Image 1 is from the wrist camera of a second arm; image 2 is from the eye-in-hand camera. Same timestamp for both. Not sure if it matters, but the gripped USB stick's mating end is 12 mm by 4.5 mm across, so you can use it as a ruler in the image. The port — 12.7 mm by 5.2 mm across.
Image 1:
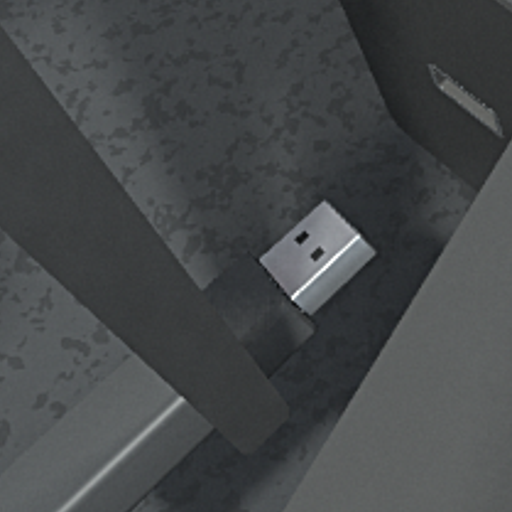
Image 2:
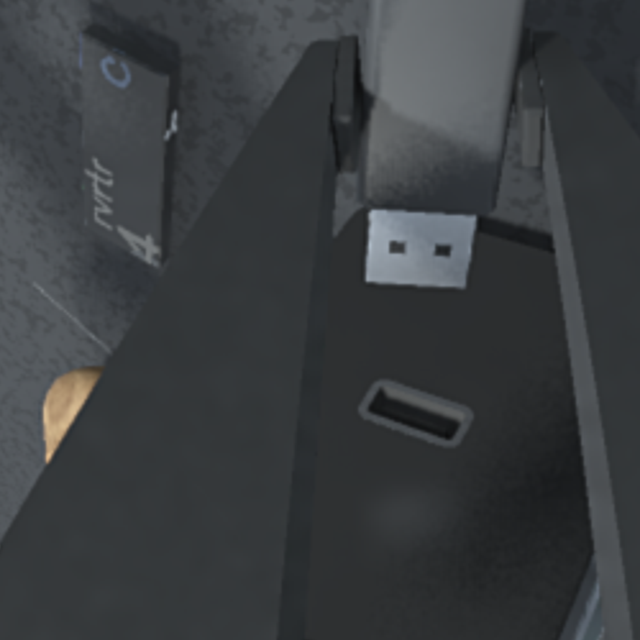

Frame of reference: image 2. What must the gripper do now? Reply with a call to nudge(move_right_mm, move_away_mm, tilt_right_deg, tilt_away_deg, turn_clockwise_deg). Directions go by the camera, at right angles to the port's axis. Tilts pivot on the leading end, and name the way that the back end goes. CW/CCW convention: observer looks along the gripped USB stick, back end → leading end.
nudge(-0.1, -2.8, -5, -4, 24)
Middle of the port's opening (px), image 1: (465, 100)
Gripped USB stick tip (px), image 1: (351, 225)
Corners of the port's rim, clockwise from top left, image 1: (432, 67), (492, 114), (498, 132), (439, 86)
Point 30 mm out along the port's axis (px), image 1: (304, 246)
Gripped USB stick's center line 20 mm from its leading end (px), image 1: (235, 333)
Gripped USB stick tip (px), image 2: (415, 274)
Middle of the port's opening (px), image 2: (415, 412)
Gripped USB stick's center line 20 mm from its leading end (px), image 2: (431, 134)
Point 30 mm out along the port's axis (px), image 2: (415, 250)
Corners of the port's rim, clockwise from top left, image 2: (381, 384), (466, 413), (451, 441), (364, 411)
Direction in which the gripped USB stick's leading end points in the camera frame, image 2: [-0.08, 0.85, 0.52]
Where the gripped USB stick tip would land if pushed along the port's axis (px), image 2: (416, 397)
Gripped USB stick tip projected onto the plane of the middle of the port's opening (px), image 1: (473, 112)
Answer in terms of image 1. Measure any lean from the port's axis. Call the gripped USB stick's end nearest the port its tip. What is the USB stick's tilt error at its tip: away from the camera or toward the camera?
The tip is off by 7° toward the camera.
